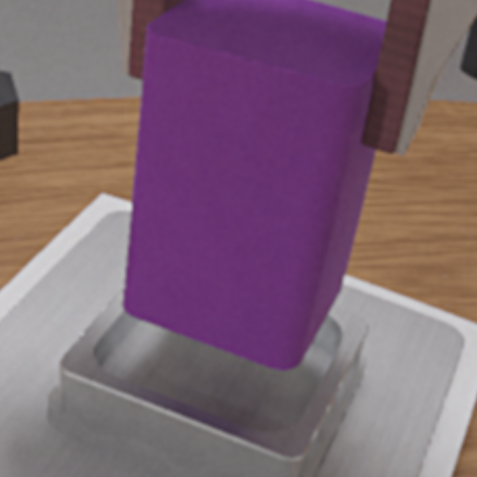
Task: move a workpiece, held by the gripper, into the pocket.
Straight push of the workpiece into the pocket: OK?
Yes. It's lined up and straight, so push it straight in.
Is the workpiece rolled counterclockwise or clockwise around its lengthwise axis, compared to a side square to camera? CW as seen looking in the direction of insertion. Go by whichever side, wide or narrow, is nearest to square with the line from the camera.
clockwise
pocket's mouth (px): (223, 340)
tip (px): (236, 294)
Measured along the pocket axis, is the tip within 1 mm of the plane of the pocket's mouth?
no
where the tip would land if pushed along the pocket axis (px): (227, 340)
